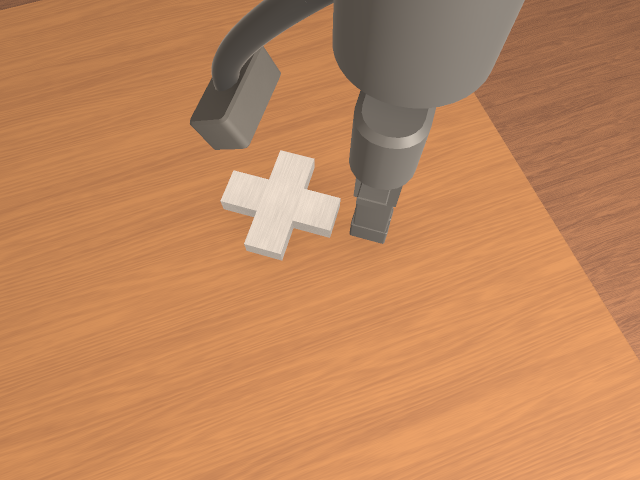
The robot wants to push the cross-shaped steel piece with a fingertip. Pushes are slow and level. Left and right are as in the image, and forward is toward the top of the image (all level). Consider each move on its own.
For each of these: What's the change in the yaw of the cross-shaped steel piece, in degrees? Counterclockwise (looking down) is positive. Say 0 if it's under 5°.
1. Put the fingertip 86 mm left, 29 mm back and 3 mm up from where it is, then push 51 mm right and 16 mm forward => 45
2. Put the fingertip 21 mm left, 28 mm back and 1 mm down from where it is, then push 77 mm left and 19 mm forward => -49
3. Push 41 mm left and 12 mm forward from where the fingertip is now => 0
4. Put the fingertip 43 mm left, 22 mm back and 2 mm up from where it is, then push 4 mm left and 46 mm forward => 21
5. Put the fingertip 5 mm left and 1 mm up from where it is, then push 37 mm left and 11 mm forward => 0
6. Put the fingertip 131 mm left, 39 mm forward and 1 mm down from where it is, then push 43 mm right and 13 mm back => 0
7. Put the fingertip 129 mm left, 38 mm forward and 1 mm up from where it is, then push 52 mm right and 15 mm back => 0
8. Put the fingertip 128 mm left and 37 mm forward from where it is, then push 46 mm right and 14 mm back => 0
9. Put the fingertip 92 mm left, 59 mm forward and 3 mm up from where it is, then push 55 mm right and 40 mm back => -38
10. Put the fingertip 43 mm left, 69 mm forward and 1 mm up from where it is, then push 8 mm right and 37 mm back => -21
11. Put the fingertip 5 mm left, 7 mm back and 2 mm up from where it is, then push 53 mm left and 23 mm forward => 0
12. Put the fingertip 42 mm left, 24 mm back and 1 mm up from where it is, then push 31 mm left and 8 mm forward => -28
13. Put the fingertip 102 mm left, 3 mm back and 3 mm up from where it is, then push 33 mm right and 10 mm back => 29
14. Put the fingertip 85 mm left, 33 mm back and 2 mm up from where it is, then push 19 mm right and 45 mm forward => 0
